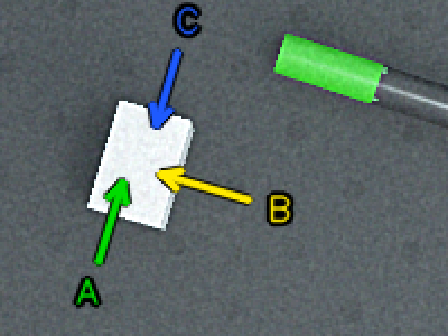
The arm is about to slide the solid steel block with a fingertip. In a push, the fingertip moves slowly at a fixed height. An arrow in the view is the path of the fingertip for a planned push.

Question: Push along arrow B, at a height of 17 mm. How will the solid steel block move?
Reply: It slides along with almost no turn.
